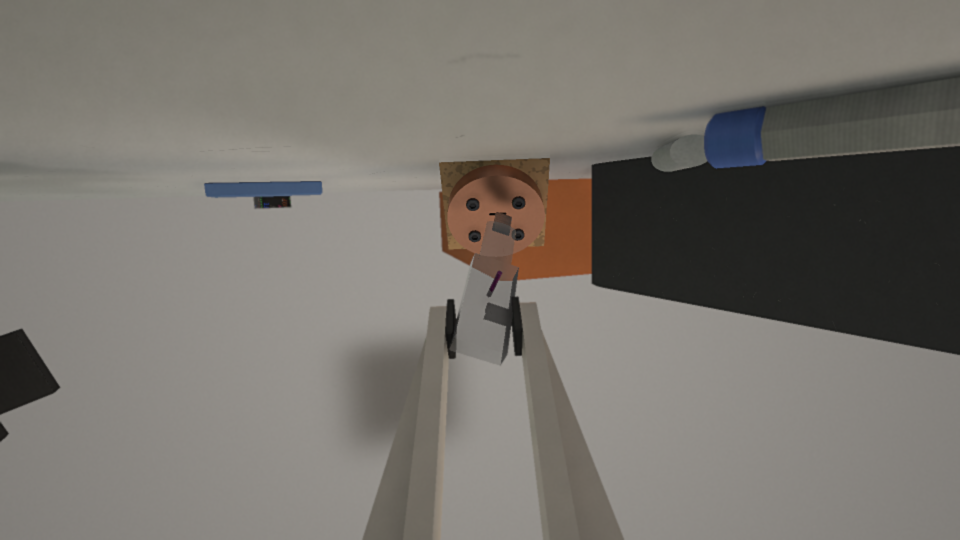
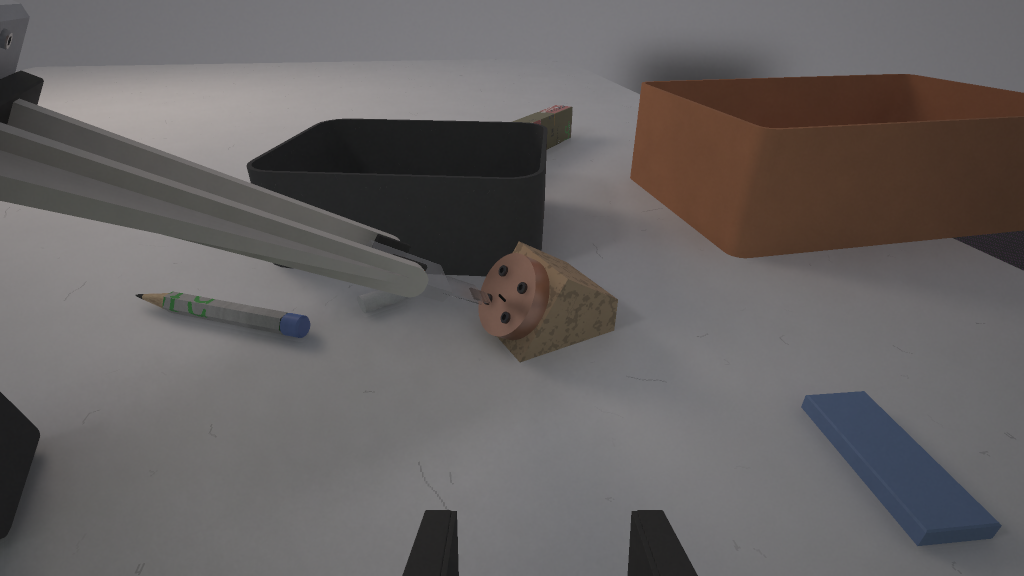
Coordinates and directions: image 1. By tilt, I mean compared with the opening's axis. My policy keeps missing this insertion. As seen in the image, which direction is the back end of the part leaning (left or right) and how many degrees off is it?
Left, 9 degrees
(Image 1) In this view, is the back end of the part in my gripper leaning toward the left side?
Yes
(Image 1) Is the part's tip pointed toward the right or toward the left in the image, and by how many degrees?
Toward the right, 9°
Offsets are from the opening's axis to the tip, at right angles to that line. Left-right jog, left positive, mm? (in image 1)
2.3 mm
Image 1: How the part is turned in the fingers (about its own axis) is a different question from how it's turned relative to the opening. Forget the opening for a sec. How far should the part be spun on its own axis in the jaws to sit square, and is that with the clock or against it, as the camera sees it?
19 degrees against the clock
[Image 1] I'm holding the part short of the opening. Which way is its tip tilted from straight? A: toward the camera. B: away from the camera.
A
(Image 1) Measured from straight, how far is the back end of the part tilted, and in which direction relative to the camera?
2°, away from the camera
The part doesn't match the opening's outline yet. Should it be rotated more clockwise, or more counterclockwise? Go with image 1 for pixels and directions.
It should be rotated more counterclockwise.
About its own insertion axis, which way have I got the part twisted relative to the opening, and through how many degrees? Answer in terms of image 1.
Clockwise, through 19 degrees.
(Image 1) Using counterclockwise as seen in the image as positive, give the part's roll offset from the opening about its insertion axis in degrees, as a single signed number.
-19
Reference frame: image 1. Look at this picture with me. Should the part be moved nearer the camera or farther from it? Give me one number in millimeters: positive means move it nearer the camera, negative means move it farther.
-2.8 mm
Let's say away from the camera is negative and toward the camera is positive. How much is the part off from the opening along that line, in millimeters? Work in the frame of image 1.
+2.8 mm
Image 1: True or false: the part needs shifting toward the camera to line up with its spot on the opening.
False
